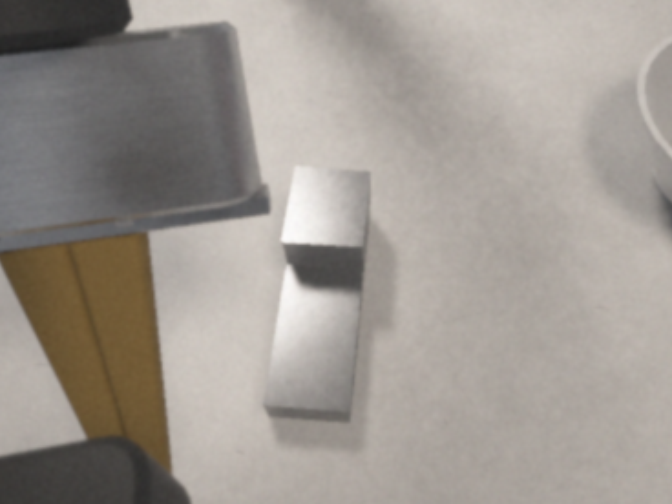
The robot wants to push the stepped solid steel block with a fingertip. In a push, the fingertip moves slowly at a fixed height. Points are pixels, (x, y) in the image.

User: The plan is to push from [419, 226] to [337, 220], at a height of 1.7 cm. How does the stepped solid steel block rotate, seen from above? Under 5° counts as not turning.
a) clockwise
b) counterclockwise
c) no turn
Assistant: b
